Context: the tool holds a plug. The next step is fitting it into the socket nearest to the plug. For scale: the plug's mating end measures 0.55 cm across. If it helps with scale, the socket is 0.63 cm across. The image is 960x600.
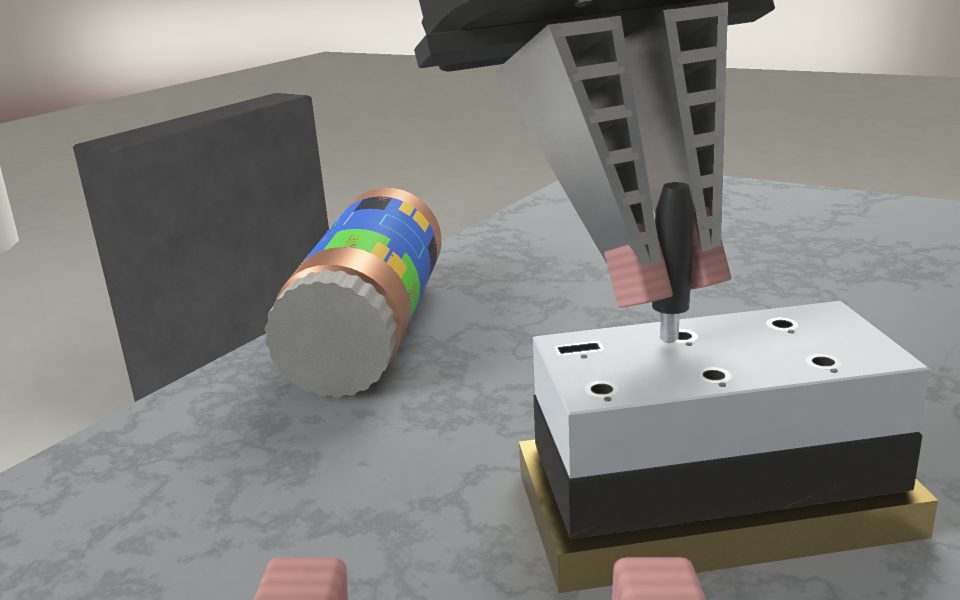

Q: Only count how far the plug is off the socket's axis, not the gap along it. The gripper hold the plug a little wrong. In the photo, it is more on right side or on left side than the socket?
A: Left side
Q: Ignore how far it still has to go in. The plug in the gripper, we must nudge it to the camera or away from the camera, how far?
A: Away from the camera, 6.5 mm.
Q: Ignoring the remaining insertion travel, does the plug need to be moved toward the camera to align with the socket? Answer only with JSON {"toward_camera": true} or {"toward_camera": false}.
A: {"toward_camera": false}
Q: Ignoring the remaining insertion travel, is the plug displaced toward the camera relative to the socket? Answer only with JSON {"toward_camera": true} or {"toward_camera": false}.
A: {"toward_camera": true}
